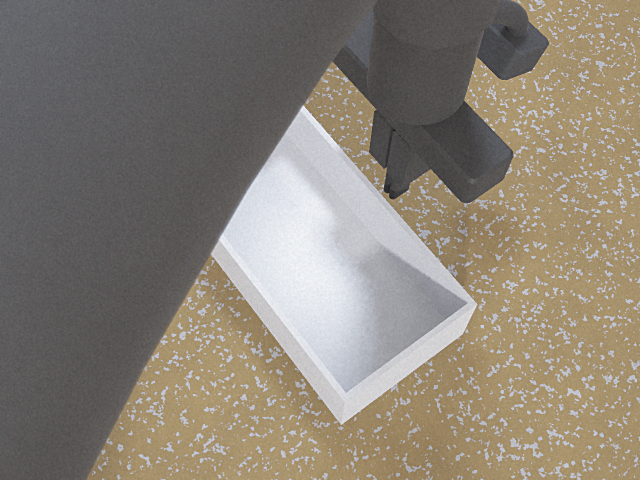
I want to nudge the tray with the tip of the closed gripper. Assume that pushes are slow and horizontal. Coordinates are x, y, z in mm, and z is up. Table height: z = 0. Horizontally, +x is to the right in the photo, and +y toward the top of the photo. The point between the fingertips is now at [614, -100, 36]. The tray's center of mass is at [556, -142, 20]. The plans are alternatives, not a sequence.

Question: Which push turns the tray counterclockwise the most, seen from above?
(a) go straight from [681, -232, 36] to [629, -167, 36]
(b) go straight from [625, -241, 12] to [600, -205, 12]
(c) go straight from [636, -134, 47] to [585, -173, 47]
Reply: (a)

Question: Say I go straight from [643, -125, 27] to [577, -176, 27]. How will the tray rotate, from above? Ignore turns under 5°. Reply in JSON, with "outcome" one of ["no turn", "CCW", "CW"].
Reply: {"outcome": "CW"}

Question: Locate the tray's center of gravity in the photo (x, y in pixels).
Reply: [312, 253]

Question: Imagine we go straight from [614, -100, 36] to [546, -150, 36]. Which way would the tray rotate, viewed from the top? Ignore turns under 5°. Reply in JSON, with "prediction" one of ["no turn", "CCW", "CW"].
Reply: {"prediction": "no turn"}

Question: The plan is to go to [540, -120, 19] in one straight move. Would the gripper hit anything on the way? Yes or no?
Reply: Yes

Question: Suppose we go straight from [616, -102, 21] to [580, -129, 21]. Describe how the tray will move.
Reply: It slides along with almost no turn.

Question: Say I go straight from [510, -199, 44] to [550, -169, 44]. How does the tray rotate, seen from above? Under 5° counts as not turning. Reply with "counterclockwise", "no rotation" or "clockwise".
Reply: counterclockwise

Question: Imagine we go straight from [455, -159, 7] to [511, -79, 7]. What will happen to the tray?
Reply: It slides, and turns clockwise by about 30° (seen from above).

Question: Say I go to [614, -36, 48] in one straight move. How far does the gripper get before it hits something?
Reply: All the way

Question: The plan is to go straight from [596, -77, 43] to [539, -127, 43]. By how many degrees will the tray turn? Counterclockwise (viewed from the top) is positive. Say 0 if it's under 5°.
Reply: 22

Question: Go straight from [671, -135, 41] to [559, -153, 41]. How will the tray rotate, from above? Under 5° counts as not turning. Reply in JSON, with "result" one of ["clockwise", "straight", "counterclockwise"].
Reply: {"result": "clockwise"}

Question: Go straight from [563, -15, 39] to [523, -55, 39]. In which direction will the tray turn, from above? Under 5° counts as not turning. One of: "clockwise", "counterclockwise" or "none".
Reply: counterclockwise

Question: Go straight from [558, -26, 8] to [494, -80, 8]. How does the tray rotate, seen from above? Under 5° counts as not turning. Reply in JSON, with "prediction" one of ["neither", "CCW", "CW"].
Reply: {"prediction": "CCW"}

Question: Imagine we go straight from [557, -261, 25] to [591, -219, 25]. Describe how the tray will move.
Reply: It slides, and turns counterclockwise by about 15° (seen from above).
